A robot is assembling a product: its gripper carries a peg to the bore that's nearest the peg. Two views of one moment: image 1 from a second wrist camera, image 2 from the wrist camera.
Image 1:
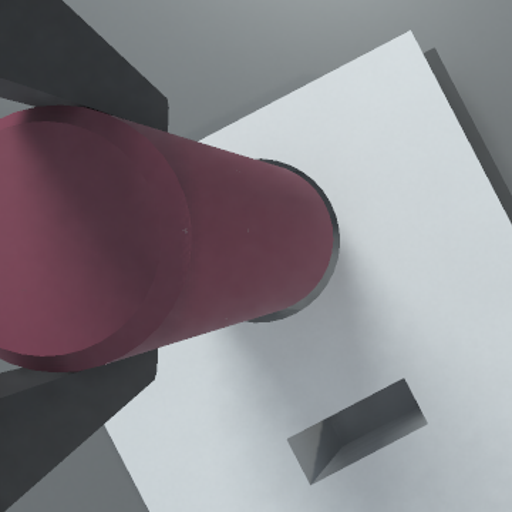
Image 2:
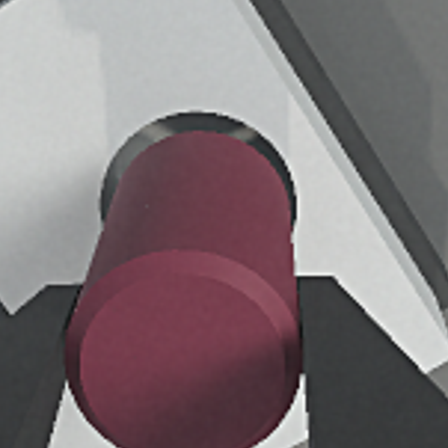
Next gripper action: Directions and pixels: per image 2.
It's lined up and straight, so guide it straight in.

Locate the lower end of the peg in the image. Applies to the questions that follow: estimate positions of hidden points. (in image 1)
(262, 238)

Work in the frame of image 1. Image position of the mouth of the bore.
(258, 240)

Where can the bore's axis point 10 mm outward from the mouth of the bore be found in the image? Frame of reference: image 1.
(234, 240)

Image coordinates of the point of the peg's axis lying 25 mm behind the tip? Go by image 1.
(195, 238)

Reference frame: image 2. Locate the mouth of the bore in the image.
(198, 208)

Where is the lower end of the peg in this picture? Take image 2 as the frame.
(201, 213)

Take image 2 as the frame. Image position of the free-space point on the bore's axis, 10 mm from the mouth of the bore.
(195, 229)

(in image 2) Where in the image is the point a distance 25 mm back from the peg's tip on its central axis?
(194, 272)

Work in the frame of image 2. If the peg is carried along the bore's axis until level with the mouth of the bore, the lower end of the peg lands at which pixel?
(201, 213)

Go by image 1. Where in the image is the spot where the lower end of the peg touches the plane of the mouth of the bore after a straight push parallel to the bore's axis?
(263, 238)
